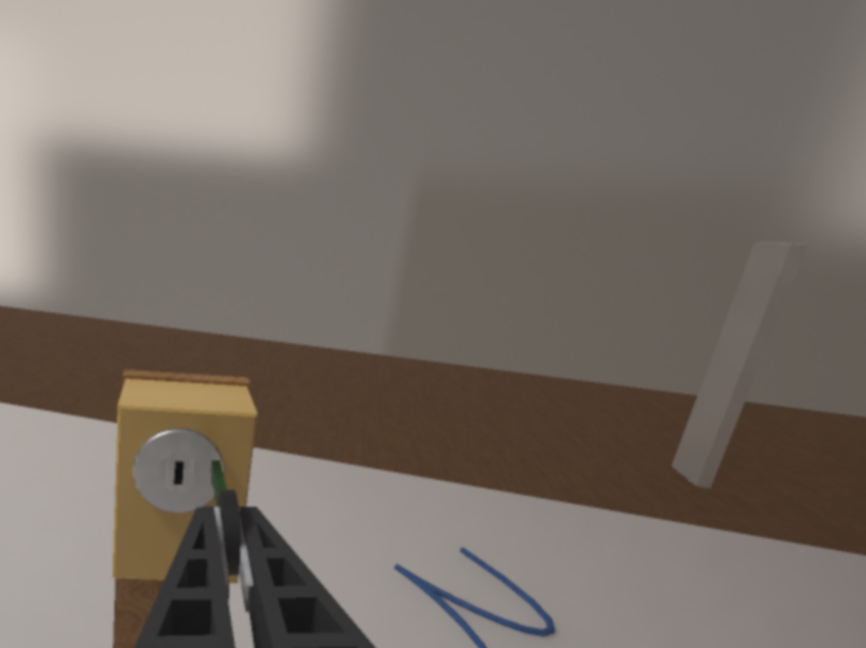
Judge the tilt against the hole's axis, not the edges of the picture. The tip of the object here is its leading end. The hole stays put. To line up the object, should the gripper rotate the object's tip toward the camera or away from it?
Rotate the tip 1.7° toward the camera.

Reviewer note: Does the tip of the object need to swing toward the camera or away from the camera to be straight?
The tip needs to swing 1.7° toward the camera.

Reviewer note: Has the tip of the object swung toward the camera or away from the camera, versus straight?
The tip has swung 1.7° away from the camera.

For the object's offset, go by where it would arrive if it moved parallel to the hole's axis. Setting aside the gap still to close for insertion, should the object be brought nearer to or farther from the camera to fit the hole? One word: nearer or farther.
farther

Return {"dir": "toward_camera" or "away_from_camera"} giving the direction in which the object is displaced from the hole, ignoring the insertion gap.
{"dir": "toward_camera"}

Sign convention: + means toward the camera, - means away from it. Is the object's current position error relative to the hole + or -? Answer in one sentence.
The error is +.

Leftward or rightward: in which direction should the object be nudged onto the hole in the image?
Leftward
